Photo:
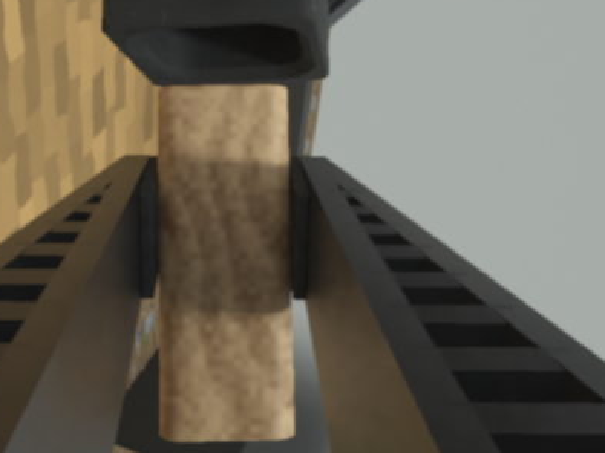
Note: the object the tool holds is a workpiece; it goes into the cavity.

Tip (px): (222, 96)
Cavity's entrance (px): (223, 56)
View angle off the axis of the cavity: 72°
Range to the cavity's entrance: 14.2 cm
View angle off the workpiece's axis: 80°
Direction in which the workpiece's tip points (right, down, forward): [-0.01, -1.00, 0.08]
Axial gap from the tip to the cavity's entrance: 0.007 m
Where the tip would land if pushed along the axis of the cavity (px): (222, 55)

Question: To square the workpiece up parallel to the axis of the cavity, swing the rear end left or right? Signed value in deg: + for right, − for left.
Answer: -1

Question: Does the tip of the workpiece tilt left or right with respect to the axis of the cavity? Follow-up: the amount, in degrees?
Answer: Left, 1°

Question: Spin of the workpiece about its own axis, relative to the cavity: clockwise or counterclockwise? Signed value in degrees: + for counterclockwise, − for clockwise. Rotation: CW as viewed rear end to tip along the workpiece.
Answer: -11

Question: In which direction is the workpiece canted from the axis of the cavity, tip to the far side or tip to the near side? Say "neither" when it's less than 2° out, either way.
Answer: Near side

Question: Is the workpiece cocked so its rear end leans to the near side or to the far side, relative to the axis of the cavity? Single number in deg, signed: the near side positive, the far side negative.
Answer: -6
